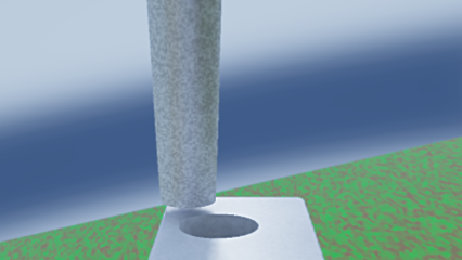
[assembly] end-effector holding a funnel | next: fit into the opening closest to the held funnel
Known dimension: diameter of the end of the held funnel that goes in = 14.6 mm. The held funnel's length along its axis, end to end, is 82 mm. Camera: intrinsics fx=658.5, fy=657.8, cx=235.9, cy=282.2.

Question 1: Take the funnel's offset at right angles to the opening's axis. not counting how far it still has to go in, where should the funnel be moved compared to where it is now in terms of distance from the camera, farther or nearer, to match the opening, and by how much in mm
nearer, 11 mm
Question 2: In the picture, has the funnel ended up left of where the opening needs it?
Yes
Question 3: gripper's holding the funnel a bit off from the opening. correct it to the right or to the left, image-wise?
to the right
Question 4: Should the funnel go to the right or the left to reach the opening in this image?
The right
